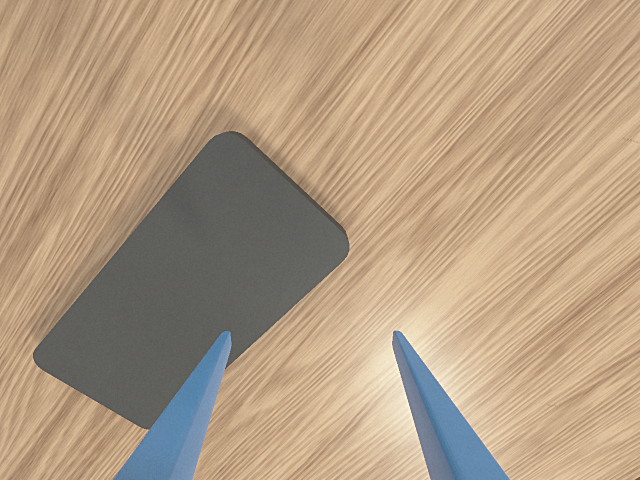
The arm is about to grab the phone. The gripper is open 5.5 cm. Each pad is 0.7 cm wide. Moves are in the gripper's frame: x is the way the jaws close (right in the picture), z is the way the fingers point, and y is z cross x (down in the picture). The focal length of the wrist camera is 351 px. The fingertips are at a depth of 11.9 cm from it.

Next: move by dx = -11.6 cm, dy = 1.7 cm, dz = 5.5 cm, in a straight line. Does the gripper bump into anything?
Yes.

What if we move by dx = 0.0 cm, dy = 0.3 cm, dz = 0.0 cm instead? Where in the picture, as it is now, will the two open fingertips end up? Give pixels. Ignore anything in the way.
[231, 345] and [391, 344]

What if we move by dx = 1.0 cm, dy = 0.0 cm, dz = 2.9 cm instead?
[271, 294] and [402, 294]

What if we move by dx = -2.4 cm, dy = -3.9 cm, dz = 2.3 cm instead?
[168, 206] and [322, 207]

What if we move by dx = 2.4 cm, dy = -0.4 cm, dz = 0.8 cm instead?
[302, 315] and [454, 314]

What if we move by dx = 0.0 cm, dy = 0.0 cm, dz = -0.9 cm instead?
[224, 356] and [398, 355]

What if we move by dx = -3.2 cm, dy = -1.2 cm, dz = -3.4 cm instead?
[58, 385] and [293, 384]

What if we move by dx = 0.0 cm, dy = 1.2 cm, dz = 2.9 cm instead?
[247, 318] and [376, 318]

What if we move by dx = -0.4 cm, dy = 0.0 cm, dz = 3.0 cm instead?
[236, 293] and [367, 292]
